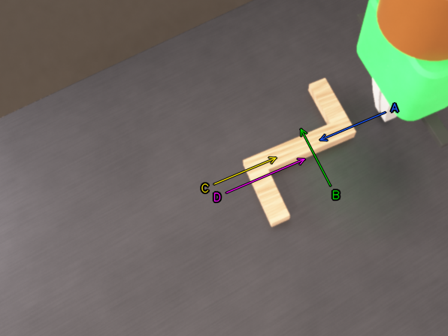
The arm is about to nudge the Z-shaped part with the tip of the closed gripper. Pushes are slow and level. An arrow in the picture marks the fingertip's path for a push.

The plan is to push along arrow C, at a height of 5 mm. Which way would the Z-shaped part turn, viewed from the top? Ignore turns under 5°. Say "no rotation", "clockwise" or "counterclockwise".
no rotation

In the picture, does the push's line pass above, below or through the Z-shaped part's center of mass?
Through it

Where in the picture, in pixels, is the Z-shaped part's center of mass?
[299, 148]

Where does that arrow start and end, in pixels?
From [214, 184] to [275, 157]
